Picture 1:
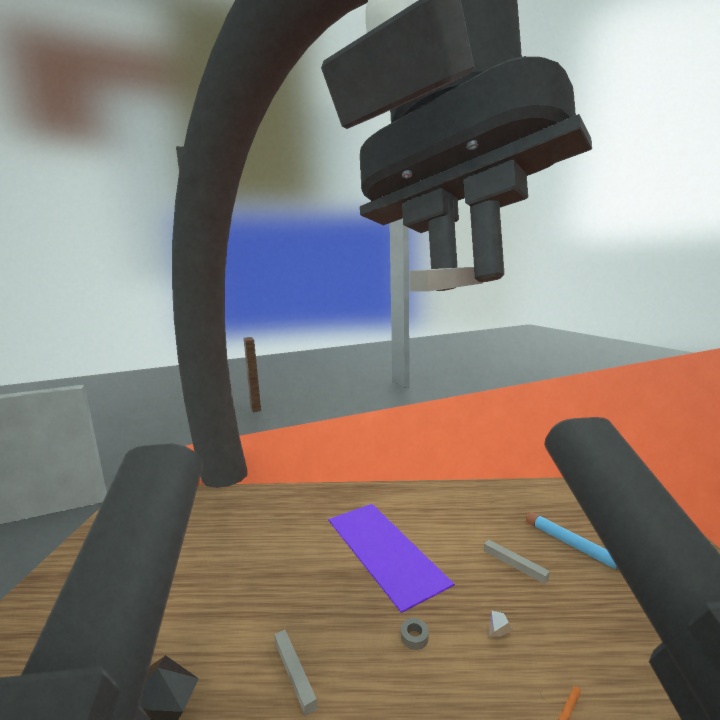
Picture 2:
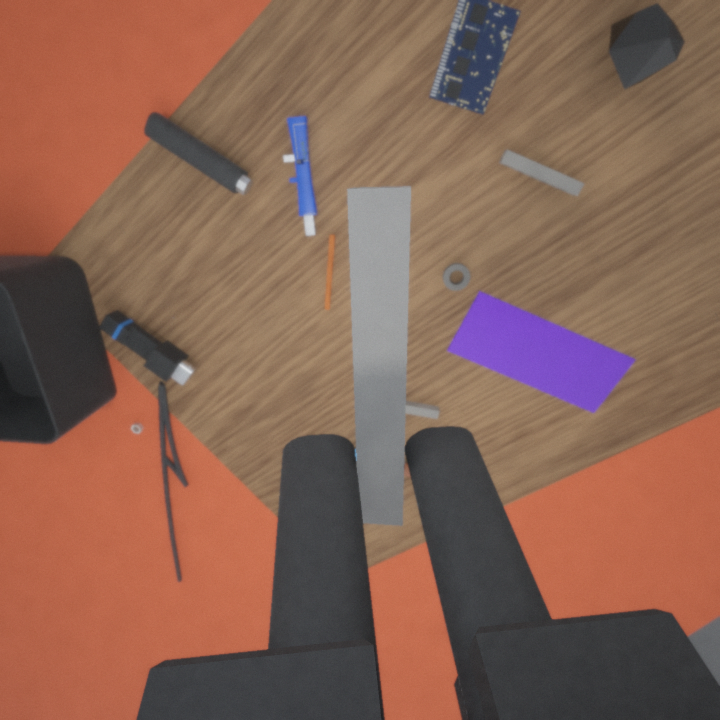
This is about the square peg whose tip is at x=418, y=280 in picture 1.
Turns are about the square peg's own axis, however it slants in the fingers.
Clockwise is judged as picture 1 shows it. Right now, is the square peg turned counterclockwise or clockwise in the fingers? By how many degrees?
Clockwise, 12 degrees
